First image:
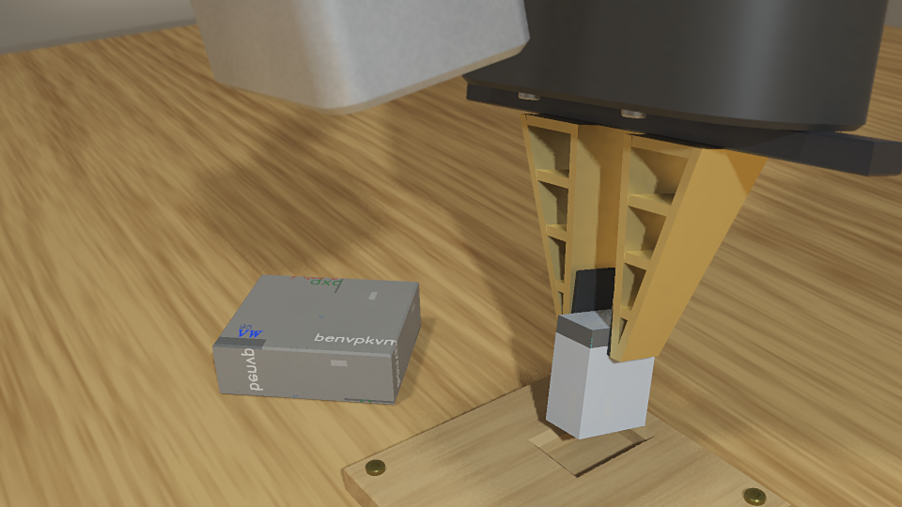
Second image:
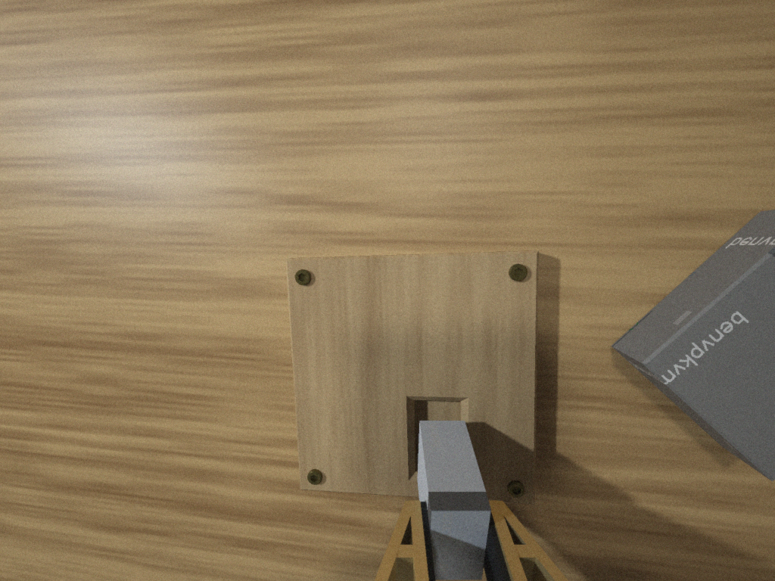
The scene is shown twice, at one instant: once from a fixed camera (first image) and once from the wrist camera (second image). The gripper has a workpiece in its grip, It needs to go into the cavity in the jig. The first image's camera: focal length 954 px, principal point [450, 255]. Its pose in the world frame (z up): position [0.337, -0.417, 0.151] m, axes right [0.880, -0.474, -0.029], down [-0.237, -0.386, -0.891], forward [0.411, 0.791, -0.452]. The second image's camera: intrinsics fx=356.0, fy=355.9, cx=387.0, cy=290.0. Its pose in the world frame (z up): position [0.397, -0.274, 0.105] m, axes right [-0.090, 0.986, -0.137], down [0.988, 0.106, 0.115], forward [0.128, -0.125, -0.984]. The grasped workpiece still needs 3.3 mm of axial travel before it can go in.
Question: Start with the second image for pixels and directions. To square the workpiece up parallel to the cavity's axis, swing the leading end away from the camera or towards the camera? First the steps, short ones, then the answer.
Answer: If it were straight, the workpiece would be seen about 31° from end-on
It's seen about 45° from end-on
Its tail end leans 45 - 31 = 14° away from the camera, so its leading end points towards the camera
Answer: away

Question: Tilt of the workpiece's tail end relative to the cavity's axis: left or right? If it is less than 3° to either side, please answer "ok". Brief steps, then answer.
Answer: Leading end at [440, 450]
20 mm back along its center line: [452, 518]
If it were straight, that would be at [440, 500]
The difference has a component of 11.6 px right
At about 4.51 px/mm, that's 11.6 / 4.51 = 2.6 mm
Its tail end leans asin(2.6 / 20) = 7° that way, so its leading end points left
Answer: right

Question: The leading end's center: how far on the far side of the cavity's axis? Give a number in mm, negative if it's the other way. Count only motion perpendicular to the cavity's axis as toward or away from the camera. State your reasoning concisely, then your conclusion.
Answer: The second image: leading end at [440, 450], cavity at [437, 440]
The first image: leading end at [595, 423], cavity at [593, 437]
Let g be the gap along the axis, d the offset away from the second image's camera, and s the offset to the right in the second image
s ≈ 0.7 mm
In the second image it looks 2.6 mm out along the axis: 0.49 g + 0.87 d - 0.01 s = 2.6
In the first image it looks 3.4 mm out along the axis: 0.79 g + 0.42 d + 0.44 s = 3.4
Solving: g = 3.3 mm, d = 1.1 mm
Answer: 1.1
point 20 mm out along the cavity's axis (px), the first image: [596, 367]
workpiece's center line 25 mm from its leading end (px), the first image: [608, 324]
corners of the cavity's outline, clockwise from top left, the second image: [412, 402], [461, 403], [462, 478], [414, 475]
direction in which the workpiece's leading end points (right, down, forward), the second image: [0.00, -0.34, 0.94]
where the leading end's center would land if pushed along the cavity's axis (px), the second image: [440, 444]
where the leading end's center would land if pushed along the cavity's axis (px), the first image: [594, 434]
